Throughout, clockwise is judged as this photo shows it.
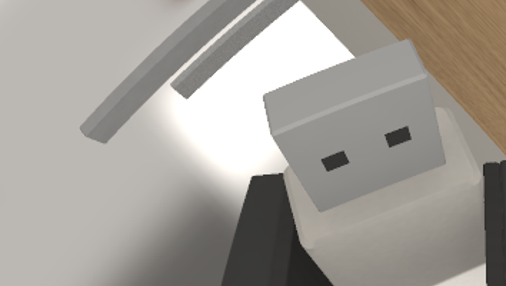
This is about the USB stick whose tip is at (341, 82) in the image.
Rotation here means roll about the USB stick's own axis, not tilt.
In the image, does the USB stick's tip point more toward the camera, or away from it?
toward
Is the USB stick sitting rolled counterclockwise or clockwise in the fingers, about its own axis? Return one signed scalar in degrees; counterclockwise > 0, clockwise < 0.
+20.1
